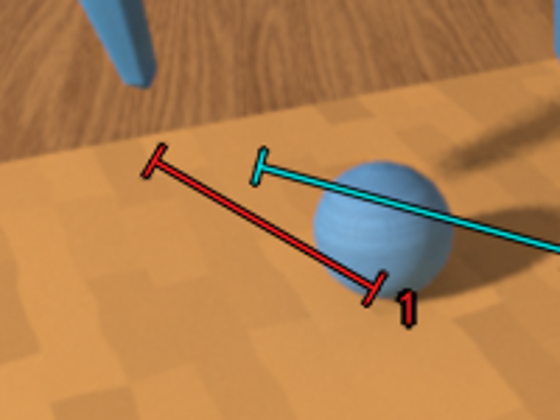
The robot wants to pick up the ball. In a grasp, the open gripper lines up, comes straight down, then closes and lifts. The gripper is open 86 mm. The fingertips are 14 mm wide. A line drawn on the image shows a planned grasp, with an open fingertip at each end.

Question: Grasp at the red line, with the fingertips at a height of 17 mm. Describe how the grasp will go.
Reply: A finger catches its edge, and pushes it aside.
